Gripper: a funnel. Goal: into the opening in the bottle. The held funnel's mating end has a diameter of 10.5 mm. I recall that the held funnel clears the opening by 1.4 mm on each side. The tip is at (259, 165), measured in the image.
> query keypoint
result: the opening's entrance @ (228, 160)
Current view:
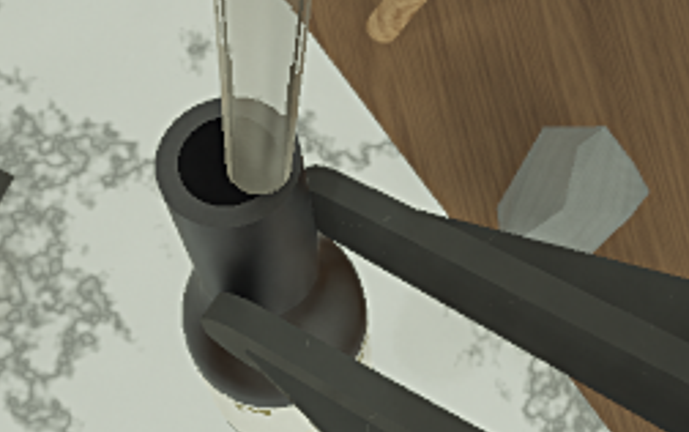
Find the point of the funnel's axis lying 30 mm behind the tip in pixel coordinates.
(261, 45)

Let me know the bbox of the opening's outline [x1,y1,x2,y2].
[177, 116, 278, 206]

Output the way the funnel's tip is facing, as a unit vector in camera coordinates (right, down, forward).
[-0.15, 0.47, 0.87]

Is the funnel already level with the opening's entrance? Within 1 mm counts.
Yes

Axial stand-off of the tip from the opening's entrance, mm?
0.7 mm

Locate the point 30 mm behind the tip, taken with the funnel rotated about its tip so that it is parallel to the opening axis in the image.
(228, 45)

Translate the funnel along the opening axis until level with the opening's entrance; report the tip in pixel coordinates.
(259, 167)

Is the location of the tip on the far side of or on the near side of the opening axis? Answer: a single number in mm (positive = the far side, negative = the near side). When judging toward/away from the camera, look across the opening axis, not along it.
-2.2

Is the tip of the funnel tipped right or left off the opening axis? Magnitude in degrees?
Left, 7°

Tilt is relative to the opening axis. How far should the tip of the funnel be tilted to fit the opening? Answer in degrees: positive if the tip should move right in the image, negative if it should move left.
+7°
